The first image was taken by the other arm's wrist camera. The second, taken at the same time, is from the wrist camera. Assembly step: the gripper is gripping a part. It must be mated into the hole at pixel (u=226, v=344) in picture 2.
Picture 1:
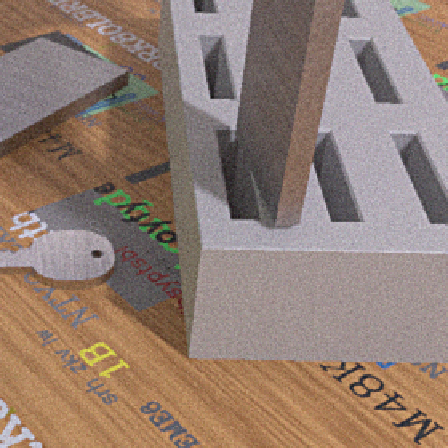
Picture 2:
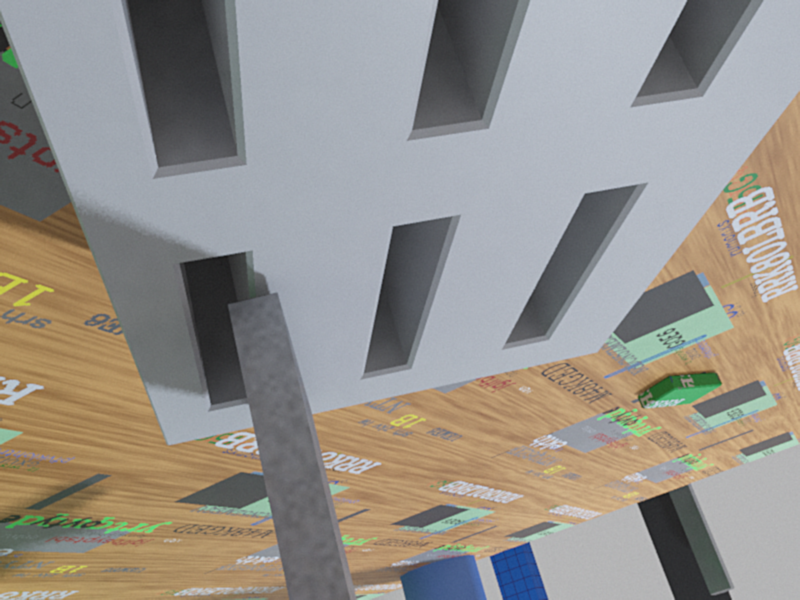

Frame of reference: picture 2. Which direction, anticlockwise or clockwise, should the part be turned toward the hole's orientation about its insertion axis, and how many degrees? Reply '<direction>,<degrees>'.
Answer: clockwise,7

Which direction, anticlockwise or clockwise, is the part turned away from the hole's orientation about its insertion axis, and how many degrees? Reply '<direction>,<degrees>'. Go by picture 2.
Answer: anticlockwise,7

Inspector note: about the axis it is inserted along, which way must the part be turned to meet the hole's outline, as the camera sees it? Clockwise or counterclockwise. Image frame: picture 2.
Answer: clockwise

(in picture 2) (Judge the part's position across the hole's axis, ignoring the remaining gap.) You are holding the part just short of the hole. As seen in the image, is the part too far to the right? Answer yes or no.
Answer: Yes

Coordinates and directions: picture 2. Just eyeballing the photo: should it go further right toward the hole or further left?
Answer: It should go further left.

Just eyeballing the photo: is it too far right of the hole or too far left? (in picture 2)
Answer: It's too far right.

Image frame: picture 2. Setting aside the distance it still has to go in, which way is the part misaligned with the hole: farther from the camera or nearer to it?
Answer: Farther
